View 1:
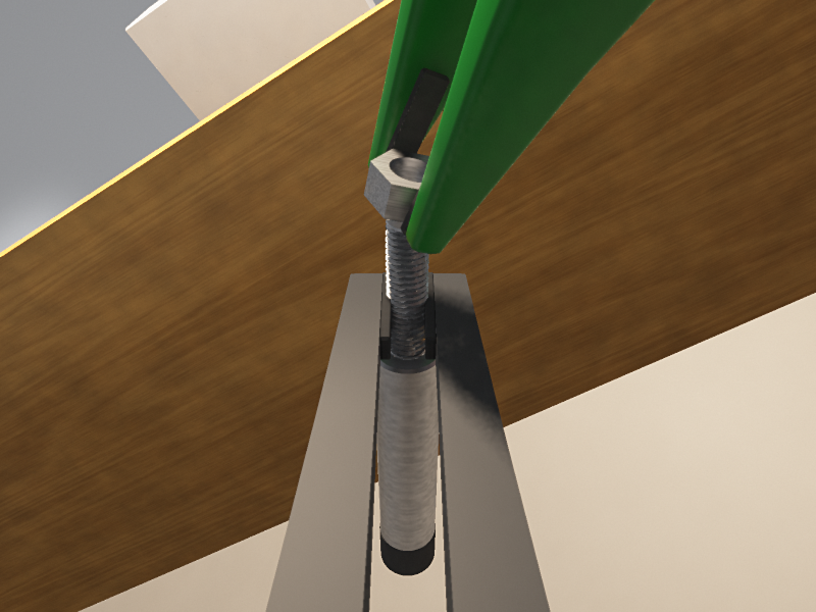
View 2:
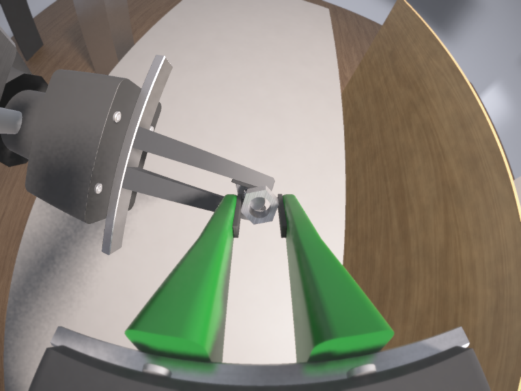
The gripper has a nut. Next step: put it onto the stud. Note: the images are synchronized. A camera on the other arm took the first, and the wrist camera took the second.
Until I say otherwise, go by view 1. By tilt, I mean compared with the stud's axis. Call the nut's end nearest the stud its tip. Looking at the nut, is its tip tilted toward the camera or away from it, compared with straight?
away

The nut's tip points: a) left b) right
a

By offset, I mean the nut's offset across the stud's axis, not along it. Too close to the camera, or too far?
Too far.

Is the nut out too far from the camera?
Yes
